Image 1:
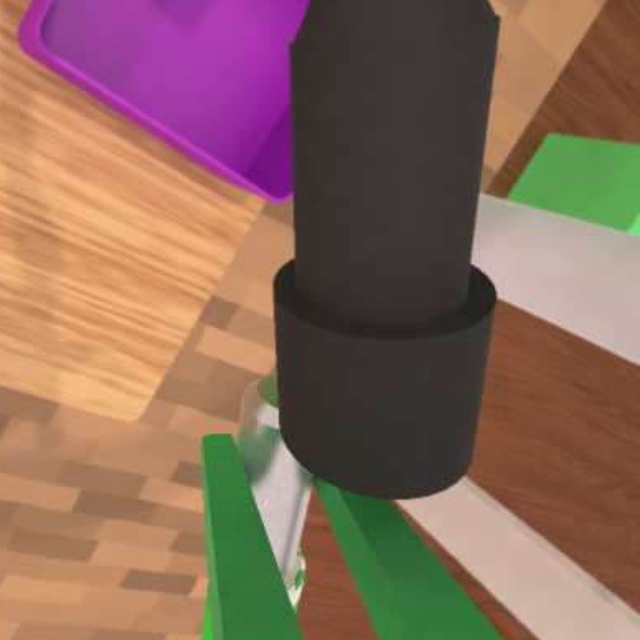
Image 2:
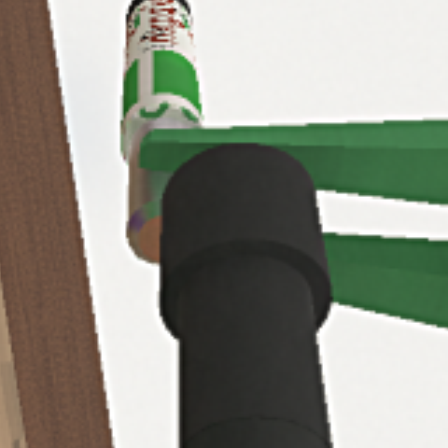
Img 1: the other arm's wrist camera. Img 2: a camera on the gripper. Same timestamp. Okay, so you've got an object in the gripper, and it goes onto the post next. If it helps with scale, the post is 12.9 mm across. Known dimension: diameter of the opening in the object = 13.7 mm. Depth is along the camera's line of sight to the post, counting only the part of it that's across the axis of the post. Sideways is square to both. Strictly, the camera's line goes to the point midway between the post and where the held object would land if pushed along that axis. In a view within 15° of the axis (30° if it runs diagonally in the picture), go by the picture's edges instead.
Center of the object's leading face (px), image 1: (369, 429)
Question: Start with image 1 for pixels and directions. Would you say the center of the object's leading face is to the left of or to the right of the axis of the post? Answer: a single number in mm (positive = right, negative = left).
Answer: 11.9
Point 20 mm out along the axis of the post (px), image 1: (306, 278)
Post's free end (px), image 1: (286, 392)
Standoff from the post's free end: 2.1 mm
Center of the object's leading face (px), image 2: (237, 205)
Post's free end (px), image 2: (165, 239)
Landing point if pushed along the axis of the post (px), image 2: (236, 199)
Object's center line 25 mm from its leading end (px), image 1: (376, 267)
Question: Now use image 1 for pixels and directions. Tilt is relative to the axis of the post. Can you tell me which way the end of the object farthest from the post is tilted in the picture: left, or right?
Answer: Left
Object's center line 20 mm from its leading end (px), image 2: (242, 290)
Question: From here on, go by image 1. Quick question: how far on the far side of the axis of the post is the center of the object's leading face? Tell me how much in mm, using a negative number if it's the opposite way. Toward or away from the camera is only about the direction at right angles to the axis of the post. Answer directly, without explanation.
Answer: -5.6
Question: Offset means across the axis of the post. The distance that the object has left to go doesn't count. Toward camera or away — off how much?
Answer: 5.6 mm toward the camera.
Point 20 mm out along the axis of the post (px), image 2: (167, 306)
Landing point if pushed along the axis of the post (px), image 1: (366, 441)
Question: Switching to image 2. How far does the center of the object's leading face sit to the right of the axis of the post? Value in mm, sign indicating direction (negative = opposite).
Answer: 11.8
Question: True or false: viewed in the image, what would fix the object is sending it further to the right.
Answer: False
